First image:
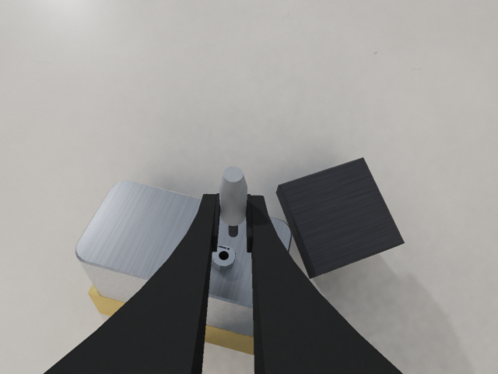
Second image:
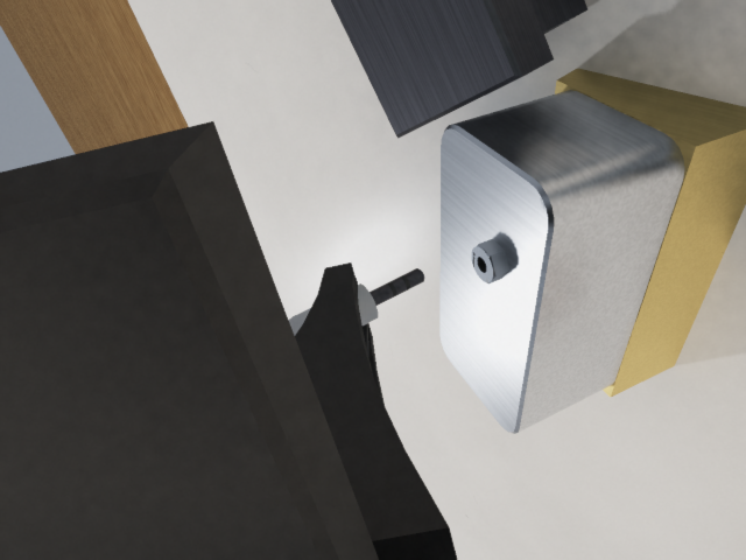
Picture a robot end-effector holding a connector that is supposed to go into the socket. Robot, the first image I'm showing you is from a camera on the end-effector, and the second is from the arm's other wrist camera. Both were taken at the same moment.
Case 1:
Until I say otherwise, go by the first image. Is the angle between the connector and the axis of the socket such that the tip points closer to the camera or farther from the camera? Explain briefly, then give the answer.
If it were straight, the connector would be seen about 30° from end-on
It's seen about 26° from end-on
Its tail end leans 30 - 26 = 4° closer to the camera, so its tip points farther from the camera
Answer: farther
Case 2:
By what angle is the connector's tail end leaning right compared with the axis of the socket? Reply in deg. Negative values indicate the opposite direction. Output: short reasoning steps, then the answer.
Tip at [233, 233]
30 mm back along its center line: [233, 188]
If it were straight, that would be at [240, 183]
The difference has a component of 6.6 px left
At about 3.36 px/mm, that's 6.6 / 3.36 = 2.0 mm
Its tail end leans asin(2.0 / 30) = 4° that way, so its tip points right
Answer: -4
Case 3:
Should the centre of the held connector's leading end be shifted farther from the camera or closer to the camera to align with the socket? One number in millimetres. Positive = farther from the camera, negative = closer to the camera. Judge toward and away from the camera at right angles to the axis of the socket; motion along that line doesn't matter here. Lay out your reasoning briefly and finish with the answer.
The first image: tip at [233, 233], socket at [223, 255]
The second image: tip at [421, 274], socket at [482, 264]
Let g be the gap along the axis, d the offset away from the first image's camera, and s the offset to the right in the first image
s ≈ 2.5 mm
In the first image it looks 8.2 mm out along the axis: 0.45 g + 0.89 d - 0.02 s = 8.2
In the second image it looks 13.2 mm out along the axis: 0.89 g + 0.37 d - 0.28 s = 13.2
Solving: g = 14.9 mm, d = 1.7 mm
Answer: -1.7
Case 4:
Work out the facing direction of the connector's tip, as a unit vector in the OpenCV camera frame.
[-0.06, 0.55, 0.83]
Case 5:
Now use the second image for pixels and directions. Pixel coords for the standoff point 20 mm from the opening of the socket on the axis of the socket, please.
[406, 294]
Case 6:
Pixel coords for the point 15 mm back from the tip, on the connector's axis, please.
[364, 303]
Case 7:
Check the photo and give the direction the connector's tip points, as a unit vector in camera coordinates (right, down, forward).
[0.85, -0.42, 0.31]
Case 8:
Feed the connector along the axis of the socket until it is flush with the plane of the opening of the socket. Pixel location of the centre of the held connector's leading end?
[477, 253]
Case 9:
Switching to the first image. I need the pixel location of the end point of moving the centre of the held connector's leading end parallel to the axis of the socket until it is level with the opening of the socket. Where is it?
[230, 252]
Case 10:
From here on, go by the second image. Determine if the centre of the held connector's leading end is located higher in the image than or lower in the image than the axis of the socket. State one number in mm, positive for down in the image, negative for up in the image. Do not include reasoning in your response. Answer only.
-2.9
